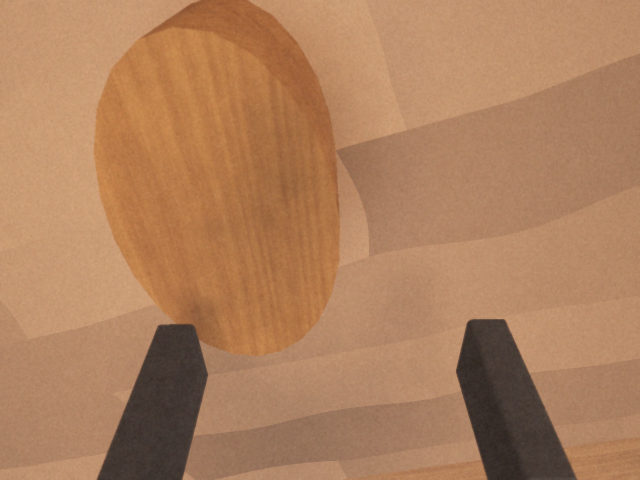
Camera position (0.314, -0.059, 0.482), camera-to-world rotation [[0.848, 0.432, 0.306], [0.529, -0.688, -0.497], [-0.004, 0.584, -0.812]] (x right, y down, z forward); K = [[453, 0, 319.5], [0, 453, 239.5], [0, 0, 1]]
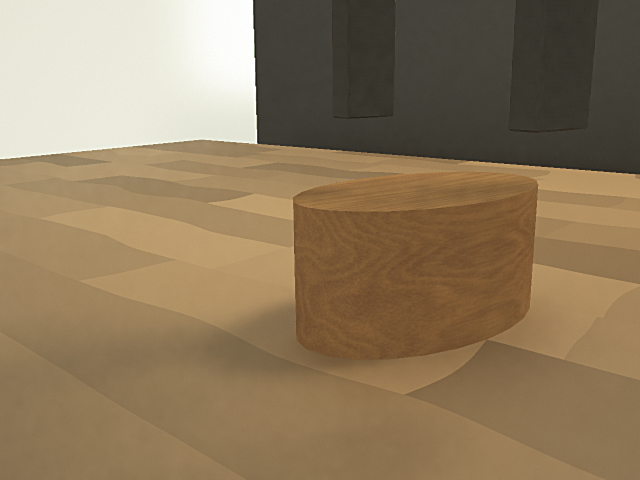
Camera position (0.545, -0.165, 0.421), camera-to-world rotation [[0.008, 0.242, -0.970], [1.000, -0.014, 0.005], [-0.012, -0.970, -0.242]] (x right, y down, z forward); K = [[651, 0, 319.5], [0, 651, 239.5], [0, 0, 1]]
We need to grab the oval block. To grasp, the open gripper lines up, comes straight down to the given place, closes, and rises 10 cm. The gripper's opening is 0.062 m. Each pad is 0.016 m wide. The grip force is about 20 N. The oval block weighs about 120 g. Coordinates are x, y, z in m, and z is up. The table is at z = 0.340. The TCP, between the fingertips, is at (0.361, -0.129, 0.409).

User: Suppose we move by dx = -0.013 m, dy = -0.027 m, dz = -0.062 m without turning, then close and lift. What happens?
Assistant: It's held firmly, and lifts cleanly.
